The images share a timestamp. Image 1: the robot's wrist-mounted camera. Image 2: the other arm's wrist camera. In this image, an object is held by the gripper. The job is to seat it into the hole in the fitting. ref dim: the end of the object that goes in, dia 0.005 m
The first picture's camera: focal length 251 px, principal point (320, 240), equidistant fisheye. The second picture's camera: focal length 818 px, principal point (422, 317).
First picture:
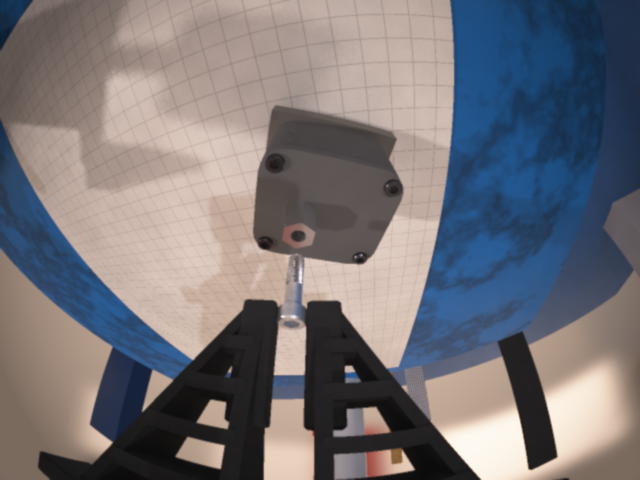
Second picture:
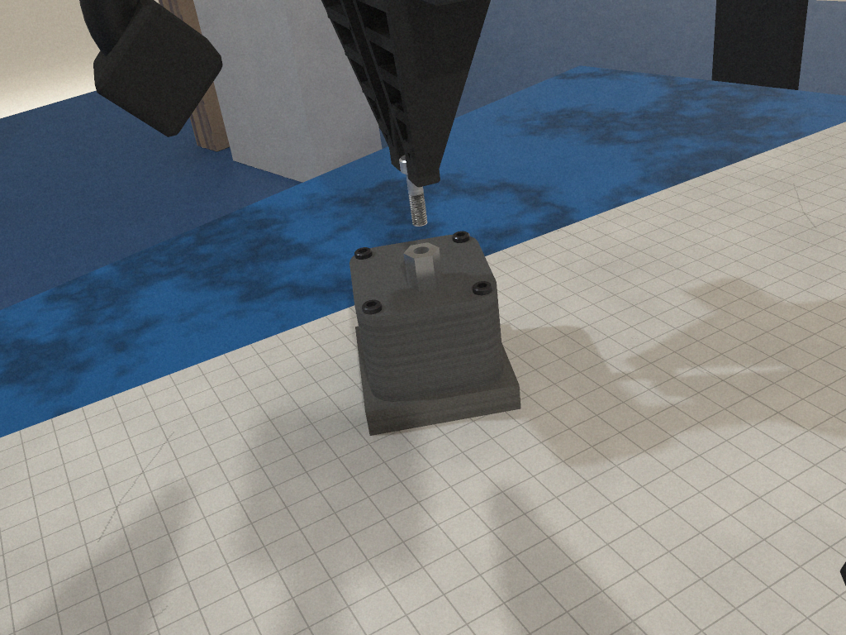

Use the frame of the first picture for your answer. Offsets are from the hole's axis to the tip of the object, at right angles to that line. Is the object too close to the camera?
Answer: No.

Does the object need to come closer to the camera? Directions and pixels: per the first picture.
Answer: Yes.

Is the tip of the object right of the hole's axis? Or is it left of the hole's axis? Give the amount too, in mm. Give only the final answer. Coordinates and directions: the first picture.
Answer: right, 0.1 mm
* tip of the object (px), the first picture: (296, 258)
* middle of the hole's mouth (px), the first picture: (298, 236)
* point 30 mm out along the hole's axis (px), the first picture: (291, 315)
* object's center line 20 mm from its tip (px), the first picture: (292, 315)
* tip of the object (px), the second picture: (420, 223)
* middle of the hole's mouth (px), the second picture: (421, 250)
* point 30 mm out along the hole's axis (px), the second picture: (409, 163)
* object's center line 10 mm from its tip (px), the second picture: (416, 194)
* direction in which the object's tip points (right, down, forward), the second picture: [0.12, 0.85, 0.51]
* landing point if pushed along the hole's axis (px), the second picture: (423, 249)
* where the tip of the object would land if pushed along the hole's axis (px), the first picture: (298, 238)
